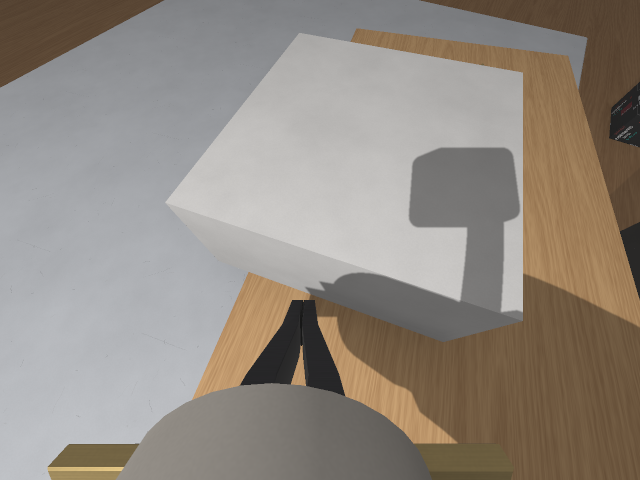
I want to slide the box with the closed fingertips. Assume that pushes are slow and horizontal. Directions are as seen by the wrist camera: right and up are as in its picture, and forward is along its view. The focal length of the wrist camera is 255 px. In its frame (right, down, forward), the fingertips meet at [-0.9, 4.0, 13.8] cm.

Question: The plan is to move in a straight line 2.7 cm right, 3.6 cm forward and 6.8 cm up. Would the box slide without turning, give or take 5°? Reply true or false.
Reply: true

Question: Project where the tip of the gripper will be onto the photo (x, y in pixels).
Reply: [347, 198]

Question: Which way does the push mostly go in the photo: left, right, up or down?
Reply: up
